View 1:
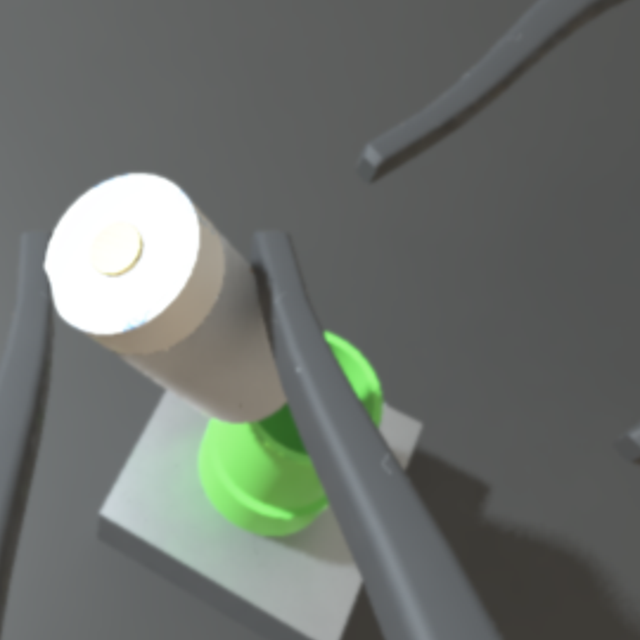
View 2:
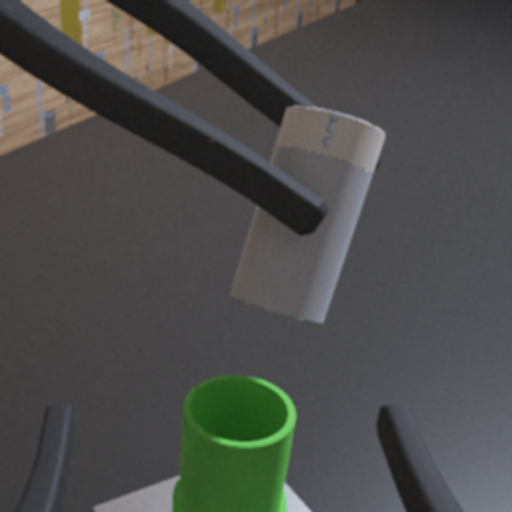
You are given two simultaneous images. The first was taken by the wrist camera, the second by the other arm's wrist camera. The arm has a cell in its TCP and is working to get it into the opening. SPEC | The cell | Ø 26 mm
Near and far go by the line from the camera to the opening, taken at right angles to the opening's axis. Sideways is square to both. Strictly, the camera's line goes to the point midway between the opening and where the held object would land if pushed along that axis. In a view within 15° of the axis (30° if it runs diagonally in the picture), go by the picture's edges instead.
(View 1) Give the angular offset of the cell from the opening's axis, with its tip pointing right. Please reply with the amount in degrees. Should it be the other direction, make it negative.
25

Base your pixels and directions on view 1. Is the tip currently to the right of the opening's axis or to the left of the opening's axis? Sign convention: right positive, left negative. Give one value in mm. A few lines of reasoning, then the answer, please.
Tip at (240, 356), opening at (310, 394)
Gap along the axis ≈ 21.7 mm
Pushed straight in, it lands at (225, 396)
Its miss has a component of 75.2 px left
Scale that way ≈ 4.96 px/mm
Offset = 75.2 / 4.96 = 15.2 mm
=> -15.2

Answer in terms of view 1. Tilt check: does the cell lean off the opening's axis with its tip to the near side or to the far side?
Far side

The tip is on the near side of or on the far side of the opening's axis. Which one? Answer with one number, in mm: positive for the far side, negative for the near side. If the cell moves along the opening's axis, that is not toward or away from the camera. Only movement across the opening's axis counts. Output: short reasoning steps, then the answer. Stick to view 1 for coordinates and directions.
View 1: tip at (240, 356), opening at (310, 394)
View 2: tip at (275, 309), opening at (239, 408)
Let g be the gap along the axis, d the offset away from view 1's camera, and s the offset to the right in view 1
s ≈ -15.2 mm
In view 1 it looks -1.2 mm out along the axis: 0.41 g + 0.91 d + 0.08 s = -1.2
In view 2 it looks 27.3 mm out along the axis: 0.77 g - 0.53 d - 0.37 s = 27.3
Solving: g = 21.5 mm, d = -9.7 mm
=> -9.7

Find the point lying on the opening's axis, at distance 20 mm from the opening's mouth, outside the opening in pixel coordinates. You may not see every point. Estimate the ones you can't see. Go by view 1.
(333, 357)

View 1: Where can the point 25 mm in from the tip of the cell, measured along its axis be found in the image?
(186, 309)

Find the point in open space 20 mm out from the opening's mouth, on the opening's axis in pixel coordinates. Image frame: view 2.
(245, 348)

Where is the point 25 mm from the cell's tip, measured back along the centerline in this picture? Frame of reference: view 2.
(304, 218)

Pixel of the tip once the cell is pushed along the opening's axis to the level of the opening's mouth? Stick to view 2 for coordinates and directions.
(267, 373)

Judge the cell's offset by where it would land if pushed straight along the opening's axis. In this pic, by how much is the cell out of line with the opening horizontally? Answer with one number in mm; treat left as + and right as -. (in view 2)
-6.4 mm

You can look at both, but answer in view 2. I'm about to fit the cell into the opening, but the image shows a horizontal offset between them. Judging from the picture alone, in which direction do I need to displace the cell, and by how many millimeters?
Left, 6.4 mm.
